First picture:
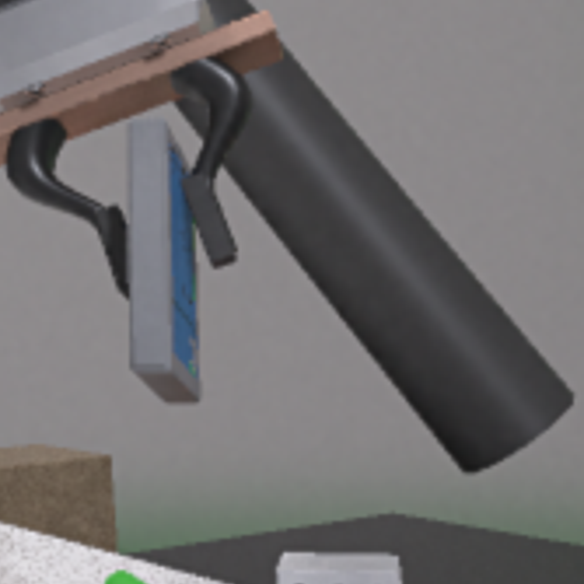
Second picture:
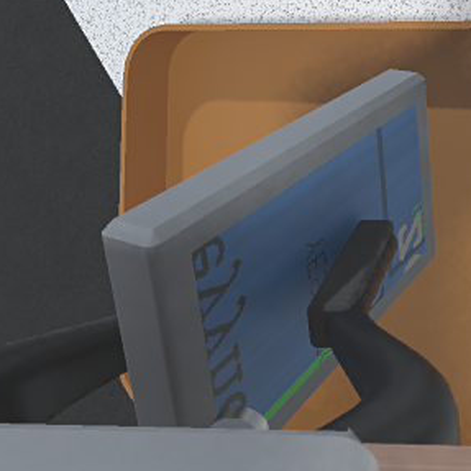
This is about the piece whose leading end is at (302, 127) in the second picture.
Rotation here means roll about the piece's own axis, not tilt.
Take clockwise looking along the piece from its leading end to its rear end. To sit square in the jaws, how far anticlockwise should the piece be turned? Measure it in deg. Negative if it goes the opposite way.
18
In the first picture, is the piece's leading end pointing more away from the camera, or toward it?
Toward
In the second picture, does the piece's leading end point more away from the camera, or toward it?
Toward
